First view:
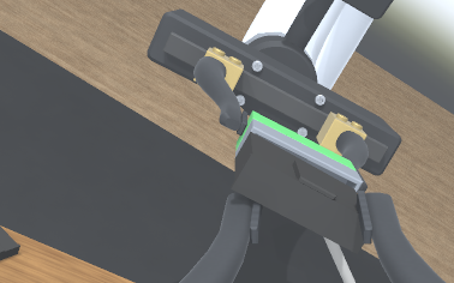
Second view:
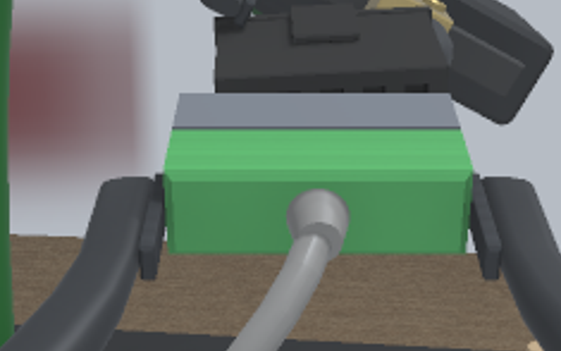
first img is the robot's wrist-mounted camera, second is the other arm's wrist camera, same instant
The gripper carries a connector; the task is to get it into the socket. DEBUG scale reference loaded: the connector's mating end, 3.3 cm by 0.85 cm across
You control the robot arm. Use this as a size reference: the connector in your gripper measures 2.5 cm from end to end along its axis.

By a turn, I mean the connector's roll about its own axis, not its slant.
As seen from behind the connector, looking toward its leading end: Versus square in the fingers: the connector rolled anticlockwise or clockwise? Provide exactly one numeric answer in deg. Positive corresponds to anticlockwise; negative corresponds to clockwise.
-31
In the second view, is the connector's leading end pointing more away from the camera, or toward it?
Toward
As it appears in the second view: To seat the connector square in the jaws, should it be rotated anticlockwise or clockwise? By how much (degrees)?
Clockwise, 31°
